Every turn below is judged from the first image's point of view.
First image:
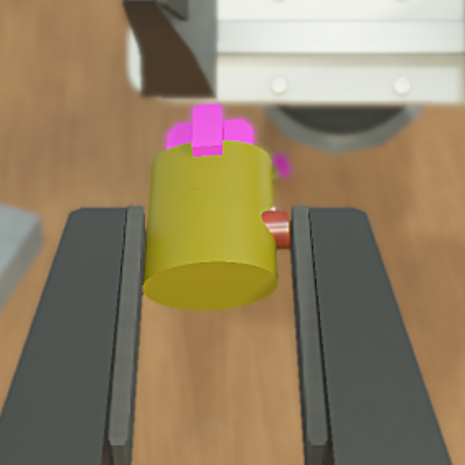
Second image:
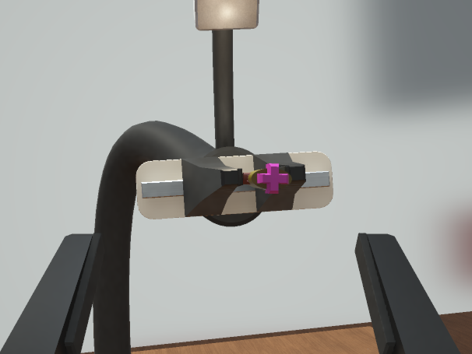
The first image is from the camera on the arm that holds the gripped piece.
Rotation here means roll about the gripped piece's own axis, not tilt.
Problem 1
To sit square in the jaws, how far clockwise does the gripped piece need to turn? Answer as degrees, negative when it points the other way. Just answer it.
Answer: 5
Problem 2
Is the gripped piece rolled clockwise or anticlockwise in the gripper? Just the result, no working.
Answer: anticlockwise
